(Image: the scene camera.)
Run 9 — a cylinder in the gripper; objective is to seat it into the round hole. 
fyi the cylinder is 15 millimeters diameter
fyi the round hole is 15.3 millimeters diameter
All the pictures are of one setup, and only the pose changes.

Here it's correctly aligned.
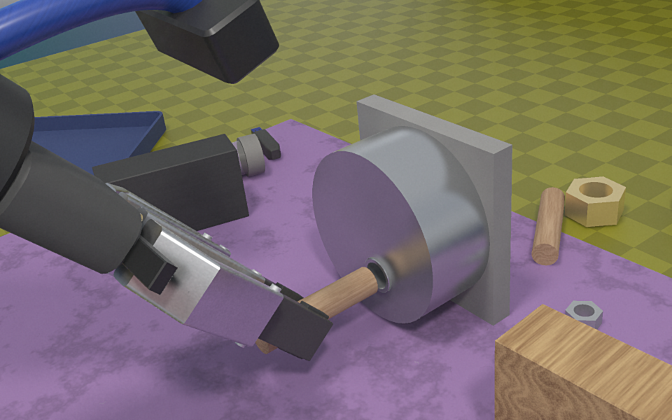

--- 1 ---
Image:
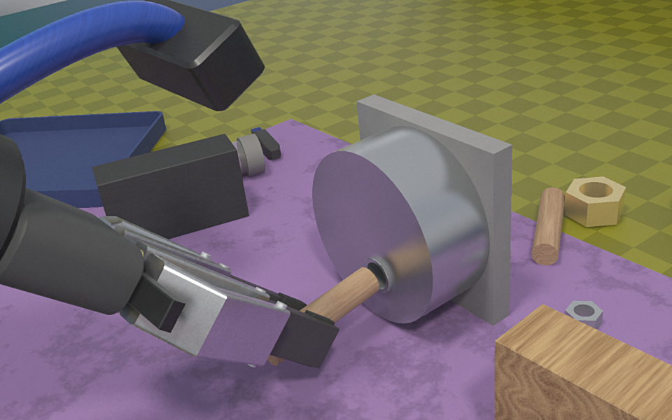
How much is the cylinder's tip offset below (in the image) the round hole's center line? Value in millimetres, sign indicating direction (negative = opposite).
0

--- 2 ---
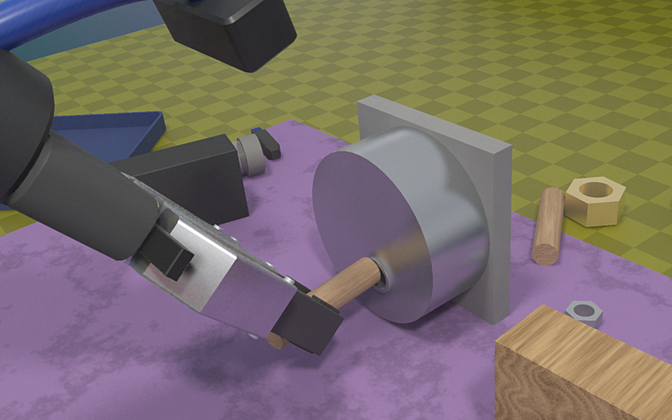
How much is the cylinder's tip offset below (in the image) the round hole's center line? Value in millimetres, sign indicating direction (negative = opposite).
-4
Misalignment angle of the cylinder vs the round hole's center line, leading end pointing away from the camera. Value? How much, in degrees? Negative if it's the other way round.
4

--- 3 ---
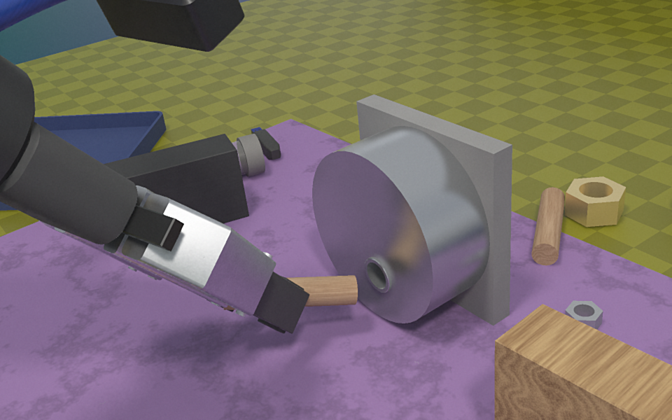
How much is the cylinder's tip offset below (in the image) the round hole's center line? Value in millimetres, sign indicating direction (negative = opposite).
1
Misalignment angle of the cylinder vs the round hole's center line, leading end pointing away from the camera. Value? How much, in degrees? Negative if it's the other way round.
-15
